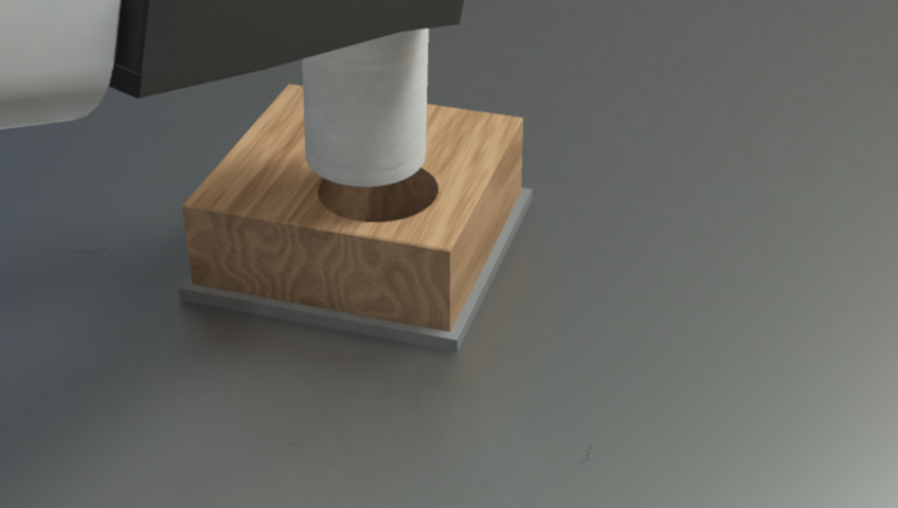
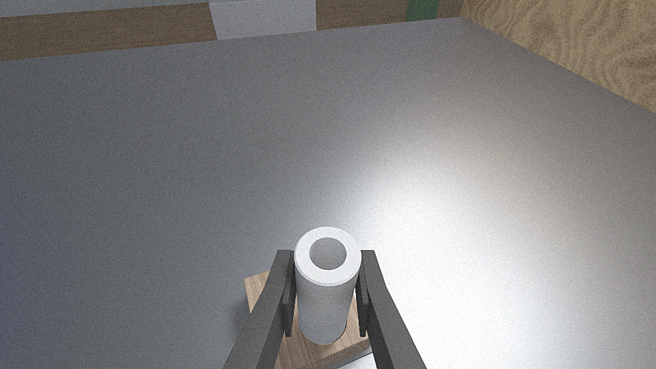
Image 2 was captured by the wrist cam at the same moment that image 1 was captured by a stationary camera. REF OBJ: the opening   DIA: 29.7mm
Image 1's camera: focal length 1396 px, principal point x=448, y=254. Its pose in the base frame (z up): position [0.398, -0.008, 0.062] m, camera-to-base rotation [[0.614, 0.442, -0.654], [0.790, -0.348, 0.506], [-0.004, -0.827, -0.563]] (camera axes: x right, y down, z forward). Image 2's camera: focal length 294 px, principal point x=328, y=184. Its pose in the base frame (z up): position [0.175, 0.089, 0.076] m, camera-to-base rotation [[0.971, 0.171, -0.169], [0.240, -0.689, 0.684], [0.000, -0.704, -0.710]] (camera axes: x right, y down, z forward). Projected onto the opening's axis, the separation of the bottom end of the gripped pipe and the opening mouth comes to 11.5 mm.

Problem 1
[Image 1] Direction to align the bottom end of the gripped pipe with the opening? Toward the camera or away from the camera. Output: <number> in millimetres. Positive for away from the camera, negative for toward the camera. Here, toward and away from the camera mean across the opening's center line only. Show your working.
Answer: Image 1: lower end at x=365, y=153, opening at x=378, y=189
Image 2: lower end at x=322, y=318, opening at x=323, y=319
Let g be the gap along the axis, d the offset away from image 1's camera, and s the offset to the right in image 1
s ≈ -2.7 mm
In image 1 it looks 8.7 mm out along the axis: 0.85 g + 0.52 d = 8.7
In image 2 it looks -0.8 mm across the axis (right is positive): -0.64 d + 0.77 s = -0.8
Solving: g = 11.5 mm, d = -2.0 mm
So: 2.0
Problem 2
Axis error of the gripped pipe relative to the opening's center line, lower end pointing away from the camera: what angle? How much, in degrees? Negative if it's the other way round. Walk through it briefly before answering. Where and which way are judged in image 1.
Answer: If it were straight, the gripped pipe would be seen about 60° from end-on
It's seen about 58° from end-on
Its top leans 60 - 58 = 2° toward the camera, so its lower end points away from the camera
So: 2
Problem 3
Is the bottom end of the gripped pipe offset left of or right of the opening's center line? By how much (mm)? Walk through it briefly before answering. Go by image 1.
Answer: Lower end at x=365, y=153, opening at x=378, y=189
Gap along the axis ≈ 11.5 mm
Pushed straight in, it lands at x=367, y=194
Its miss has a component of 11.2 px left
Scale that way ≈ 4.08 px/mm
Offset = 11.2 / 4.08 = 2.7 mm
So: Left, 2.7 mm
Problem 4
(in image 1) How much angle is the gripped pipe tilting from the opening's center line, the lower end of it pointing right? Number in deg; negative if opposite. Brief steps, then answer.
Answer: Lower end at x=365, y=153
20 mm back along its center line: x=365, y=80
If it were straight, that would be at x=362, y=79
The difference has a component of 2.8 px right
At about 4.32 px/mm, that's 2.8 / 4.32 = 0.6 mm
Its top leans asin(0.6 / 20) = 2° that way, so its lower end points left
So: -2
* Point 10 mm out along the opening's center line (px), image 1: x=376, y=154
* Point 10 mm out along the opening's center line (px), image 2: x=323, y=313
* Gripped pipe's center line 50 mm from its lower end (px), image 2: x=325, y=278
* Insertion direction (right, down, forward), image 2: [0.00, 0.70, 0.71]
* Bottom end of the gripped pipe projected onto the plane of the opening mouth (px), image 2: x=322, y=325
